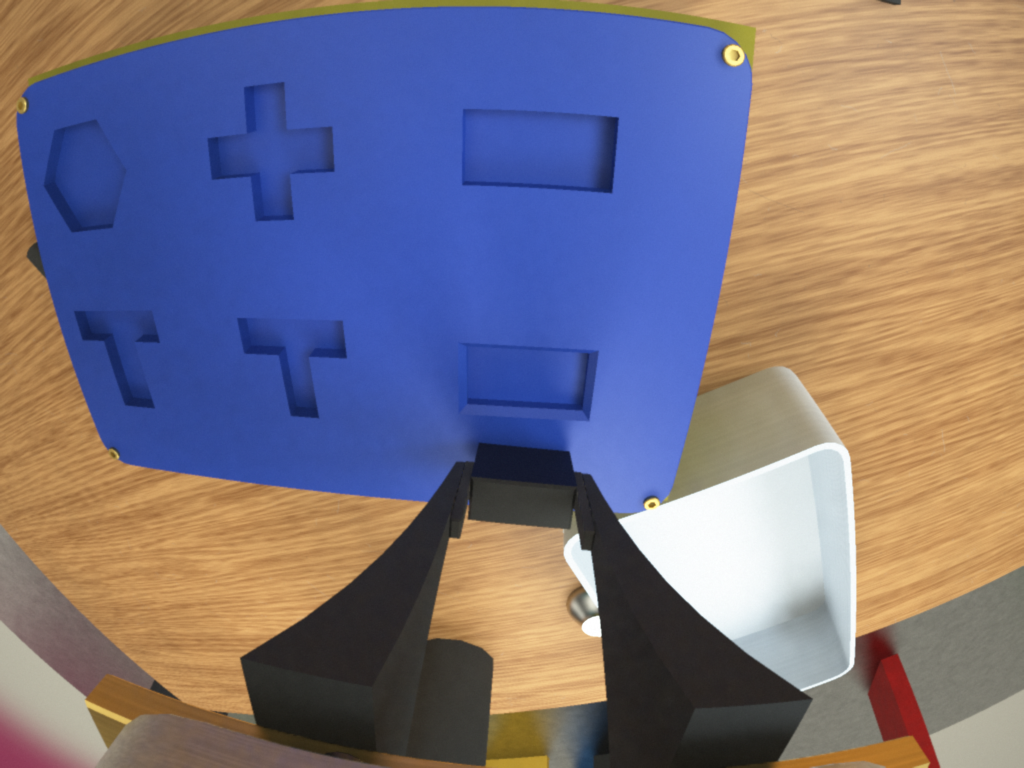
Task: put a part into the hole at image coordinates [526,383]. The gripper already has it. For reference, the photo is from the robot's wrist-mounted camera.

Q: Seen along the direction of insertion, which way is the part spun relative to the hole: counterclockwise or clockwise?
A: It's spun clockwise.

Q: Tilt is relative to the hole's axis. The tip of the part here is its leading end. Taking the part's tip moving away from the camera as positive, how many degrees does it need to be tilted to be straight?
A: -17°

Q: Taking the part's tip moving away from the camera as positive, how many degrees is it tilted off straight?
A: 17°

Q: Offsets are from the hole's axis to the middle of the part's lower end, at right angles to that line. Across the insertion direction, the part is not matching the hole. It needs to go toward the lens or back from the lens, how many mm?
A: Toward the lens, 25.8 mm.

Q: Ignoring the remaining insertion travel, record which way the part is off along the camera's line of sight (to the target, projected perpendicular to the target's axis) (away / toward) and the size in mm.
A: Away, 25.8 mm

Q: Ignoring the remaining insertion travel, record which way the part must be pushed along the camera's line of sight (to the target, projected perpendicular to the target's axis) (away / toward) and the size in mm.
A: Toward, 25.8 mm
